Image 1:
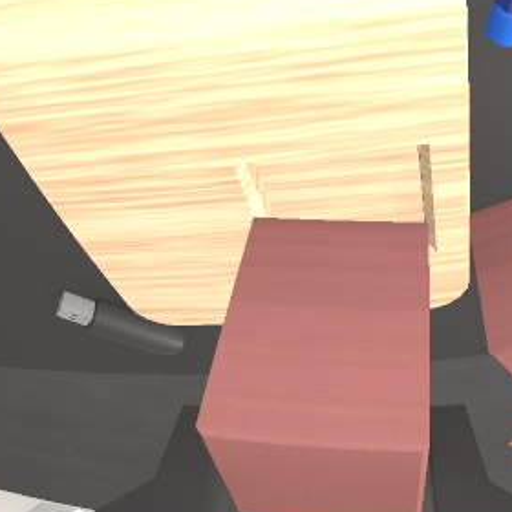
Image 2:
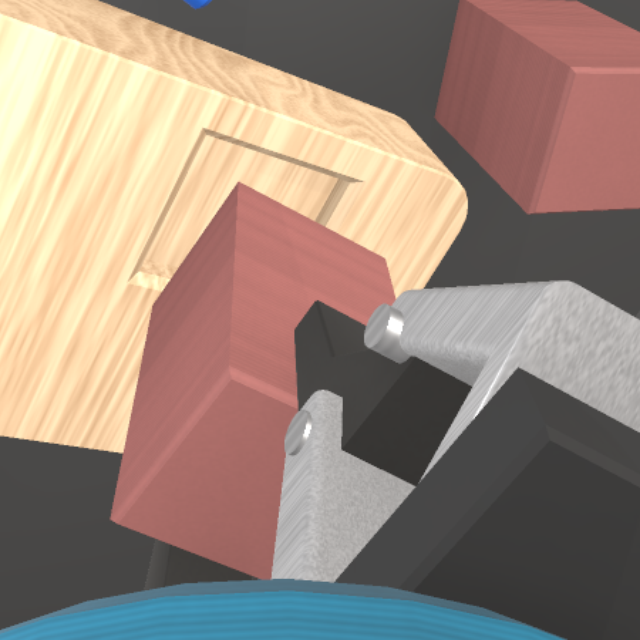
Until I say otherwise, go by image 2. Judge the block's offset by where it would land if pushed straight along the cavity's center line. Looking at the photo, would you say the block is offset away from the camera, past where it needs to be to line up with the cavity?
Yes
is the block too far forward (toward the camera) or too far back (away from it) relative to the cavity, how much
too far back, 1 mm
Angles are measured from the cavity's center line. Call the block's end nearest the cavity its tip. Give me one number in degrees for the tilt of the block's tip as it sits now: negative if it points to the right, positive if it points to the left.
-11.7°
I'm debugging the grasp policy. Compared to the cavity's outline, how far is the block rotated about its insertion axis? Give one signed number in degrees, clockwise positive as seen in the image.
5.3°
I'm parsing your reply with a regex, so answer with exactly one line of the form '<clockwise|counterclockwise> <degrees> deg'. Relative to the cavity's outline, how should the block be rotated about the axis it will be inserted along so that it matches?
counterclockwise 5.3 deg
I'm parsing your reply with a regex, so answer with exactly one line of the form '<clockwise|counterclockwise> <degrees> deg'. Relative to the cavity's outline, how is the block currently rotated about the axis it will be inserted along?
clockwise 5.3 deg
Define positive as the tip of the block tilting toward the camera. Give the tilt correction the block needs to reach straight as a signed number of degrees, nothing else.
4.6
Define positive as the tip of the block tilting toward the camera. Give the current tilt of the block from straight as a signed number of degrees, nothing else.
-4.6
